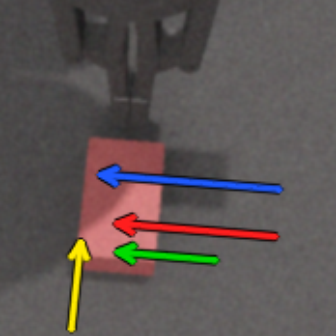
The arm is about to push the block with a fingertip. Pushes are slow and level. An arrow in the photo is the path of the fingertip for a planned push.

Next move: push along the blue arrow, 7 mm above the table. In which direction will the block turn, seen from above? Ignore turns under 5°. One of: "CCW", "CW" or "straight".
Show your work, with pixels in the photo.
The push goes from (279, 189) to (101, 174).
In the photo, it goes mostly left.
The center of mass is at (121, 206).
The push's line passes above the center of mass.
Pushing left, above the center of mass, turns it counterclockwise.
Answer: CCW
